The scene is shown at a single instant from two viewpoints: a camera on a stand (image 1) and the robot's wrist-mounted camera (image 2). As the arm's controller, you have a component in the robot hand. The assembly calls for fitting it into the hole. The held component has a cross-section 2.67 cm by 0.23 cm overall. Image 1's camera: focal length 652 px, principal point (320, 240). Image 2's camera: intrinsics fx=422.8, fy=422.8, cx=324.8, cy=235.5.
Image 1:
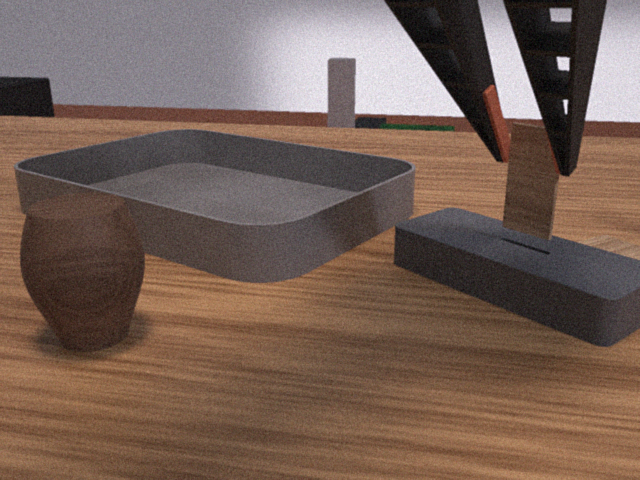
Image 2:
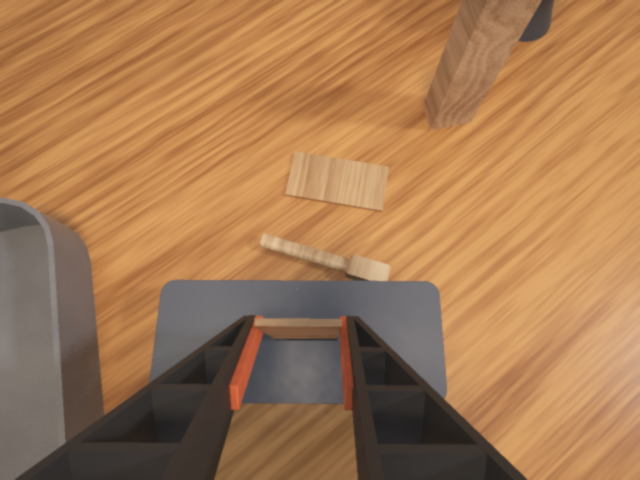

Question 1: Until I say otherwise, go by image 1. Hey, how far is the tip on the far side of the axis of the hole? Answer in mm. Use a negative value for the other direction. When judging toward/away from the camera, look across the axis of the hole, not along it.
0

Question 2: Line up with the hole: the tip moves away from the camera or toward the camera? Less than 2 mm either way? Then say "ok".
ok

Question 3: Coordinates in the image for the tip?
(526, 233)

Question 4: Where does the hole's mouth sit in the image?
(524, 245)

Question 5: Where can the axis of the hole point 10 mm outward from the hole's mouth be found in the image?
(527, 227)

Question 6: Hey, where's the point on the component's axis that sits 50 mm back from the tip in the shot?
(536, 133)

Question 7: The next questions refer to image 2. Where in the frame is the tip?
(305, 335)

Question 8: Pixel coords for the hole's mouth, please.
(306, 336)

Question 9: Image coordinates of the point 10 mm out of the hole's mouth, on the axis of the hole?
(305, 334)

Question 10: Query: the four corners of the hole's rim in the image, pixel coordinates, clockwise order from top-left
(274, 332), (337, 332), (337, 340), (274, 340)

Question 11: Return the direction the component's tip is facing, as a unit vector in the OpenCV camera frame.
[0.00, 0.30, 0.95]

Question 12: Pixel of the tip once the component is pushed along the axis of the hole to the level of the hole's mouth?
(306, 336)

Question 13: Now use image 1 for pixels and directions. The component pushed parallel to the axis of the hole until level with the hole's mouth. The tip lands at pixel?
(524, 246)

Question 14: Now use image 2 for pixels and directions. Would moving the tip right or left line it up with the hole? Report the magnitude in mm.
0 mm
